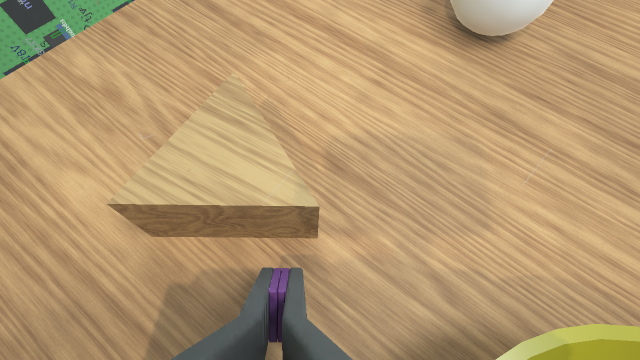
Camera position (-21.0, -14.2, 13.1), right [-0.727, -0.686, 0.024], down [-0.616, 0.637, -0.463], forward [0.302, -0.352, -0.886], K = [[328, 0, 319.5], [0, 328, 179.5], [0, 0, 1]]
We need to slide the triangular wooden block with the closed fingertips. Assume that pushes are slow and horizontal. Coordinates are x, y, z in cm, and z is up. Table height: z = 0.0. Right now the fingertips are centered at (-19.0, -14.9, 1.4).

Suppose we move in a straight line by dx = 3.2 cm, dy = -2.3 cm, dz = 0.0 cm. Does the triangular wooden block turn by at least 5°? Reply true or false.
true

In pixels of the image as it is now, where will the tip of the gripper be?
(267, 188)

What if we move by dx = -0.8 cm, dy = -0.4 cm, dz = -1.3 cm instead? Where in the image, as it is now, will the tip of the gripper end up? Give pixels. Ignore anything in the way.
(306, 305)
